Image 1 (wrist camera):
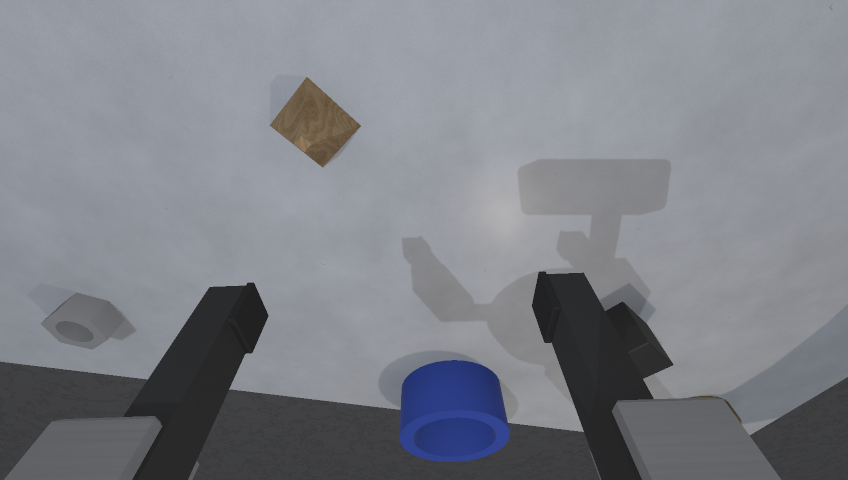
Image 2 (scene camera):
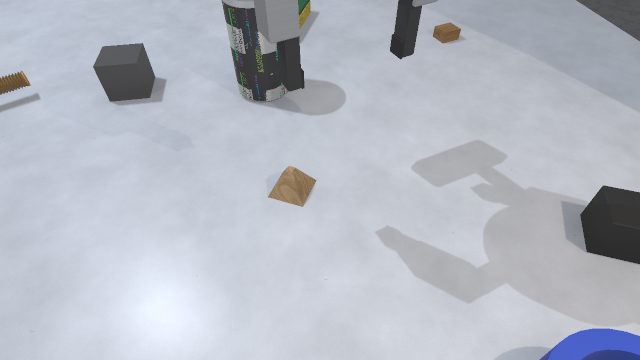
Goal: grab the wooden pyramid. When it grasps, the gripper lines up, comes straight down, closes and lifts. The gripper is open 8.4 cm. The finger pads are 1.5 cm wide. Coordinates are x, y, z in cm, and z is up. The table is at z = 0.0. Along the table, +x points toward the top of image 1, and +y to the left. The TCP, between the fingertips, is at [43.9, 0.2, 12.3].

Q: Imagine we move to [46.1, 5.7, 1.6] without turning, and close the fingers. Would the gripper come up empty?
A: Yes.

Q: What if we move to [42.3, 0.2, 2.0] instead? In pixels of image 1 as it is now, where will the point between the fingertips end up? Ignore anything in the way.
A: [407, 183]
